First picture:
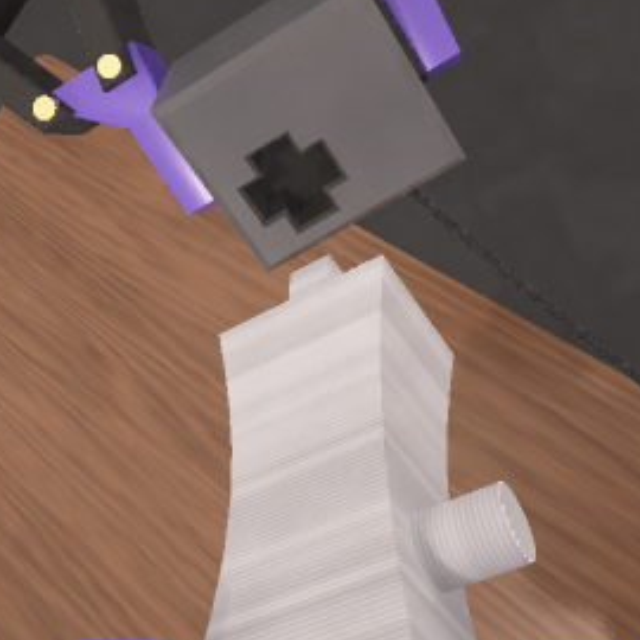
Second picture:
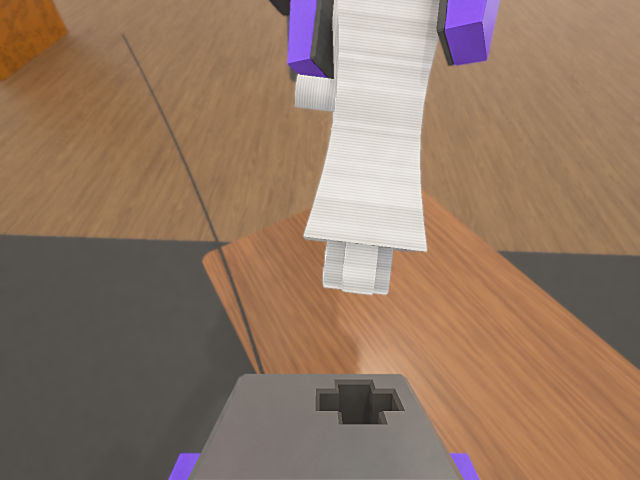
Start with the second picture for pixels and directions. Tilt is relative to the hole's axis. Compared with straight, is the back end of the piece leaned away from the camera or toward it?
Away from the camera
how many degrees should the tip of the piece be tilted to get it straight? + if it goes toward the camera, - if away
-5.8°
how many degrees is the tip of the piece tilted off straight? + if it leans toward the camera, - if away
+5.8°
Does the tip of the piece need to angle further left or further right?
Further right
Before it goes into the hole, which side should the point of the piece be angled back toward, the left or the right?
It should be angled back toward the right.
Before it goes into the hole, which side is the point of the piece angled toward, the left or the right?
It's angled toward the left.
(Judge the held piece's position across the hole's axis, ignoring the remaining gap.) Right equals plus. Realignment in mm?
1.0 mm
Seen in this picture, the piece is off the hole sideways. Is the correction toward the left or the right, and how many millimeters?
Toward the right, 1.0 mm
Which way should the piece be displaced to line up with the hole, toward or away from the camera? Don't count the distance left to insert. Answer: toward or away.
toward
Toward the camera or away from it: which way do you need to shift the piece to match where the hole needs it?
Toward
